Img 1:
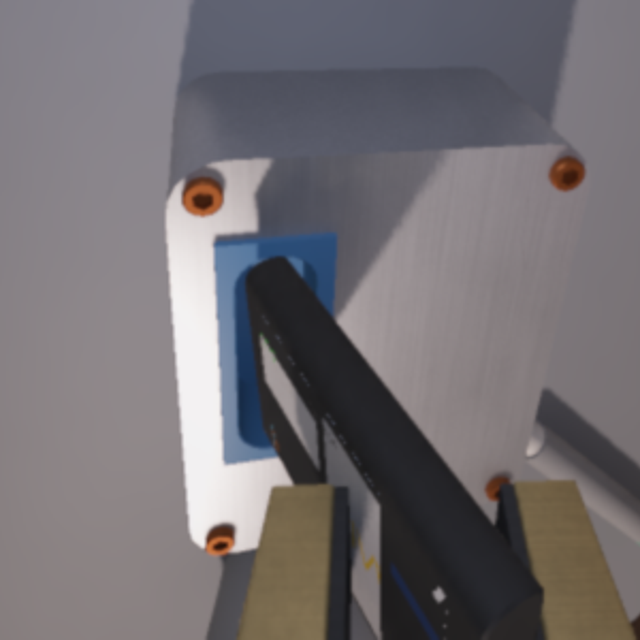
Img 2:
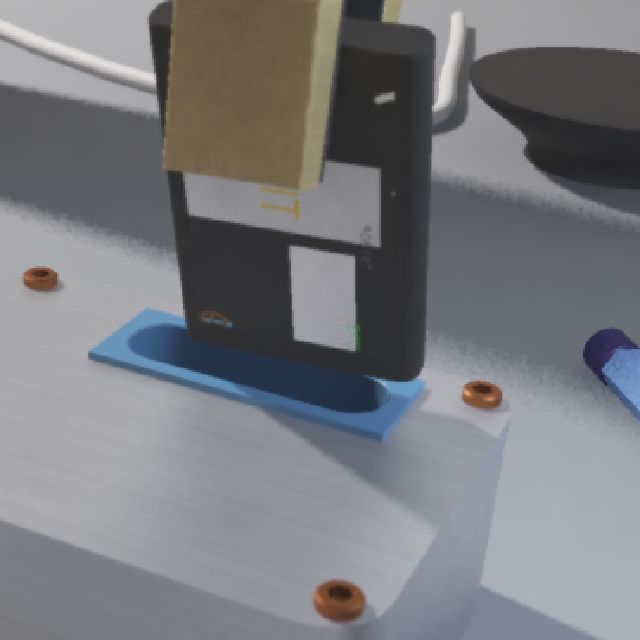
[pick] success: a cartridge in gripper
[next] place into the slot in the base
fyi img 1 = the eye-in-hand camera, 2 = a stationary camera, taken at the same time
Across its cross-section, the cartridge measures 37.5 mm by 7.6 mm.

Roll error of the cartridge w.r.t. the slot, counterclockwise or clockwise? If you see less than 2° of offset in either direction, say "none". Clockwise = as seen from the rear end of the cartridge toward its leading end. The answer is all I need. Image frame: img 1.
Counterclockwise
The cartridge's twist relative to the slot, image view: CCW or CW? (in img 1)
CCW
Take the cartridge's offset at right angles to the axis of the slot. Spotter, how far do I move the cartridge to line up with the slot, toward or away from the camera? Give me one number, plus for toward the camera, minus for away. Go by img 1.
-7.3 mm
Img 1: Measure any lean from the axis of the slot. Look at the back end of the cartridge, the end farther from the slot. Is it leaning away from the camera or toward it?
Away
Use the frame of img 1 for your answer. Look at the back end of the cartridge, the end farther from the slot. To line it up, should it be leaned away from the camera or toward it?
Toward it
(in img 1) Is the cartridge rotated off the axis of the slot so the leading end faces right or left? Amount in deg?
18° left
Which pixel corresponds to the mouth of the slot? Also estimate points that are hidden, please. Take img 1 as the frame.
[276, 359]
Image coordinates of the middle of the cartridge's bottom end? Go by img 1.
[275, 349]
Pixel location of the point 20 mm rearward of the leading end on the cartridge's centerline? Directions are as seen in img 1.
[334, 442]
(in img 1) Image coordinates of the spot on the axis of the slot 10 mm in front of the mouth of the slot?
[282, 405]
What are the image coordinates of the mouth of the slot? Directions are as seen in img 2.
[255, 366]
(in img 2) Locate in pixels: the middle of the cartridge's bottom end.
[302, 346]
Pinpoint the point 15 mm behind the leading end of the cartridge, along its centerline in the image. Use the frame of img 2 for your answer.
[299, 271]
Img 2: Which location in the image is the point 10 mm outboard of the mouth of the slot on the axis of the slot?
[260, 308]
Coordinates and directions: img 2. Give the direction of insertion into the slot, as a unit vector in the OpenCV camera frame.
[-0.05, 0.89, 0.46]
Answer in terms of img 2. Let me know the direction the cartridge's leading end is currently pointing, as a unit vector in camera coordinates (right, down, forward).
[0.09, 0.72, 0.69]
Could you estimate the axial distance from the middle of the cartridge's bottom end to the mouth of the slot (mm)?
5.1
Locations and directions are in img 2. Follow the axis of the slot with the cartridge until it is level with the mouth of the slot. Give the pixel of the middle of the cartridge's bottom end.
[299, 376]
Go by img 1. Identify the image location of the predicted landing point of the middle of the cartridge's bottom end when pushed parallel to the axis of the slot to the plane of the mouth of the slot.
[272, 328]
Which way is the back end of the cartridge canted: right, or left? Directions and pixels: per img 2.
It's canted left.
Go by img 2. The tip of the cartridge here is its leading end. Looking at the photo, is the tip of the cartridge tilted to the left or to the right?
To the right.
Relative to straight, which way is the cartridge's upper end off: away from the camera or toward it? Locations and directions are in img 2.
Its upper end is off toward the camera.
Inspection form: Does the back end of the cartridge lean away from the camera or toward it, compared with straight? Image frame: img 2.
The back end leans 17° toward the camera.
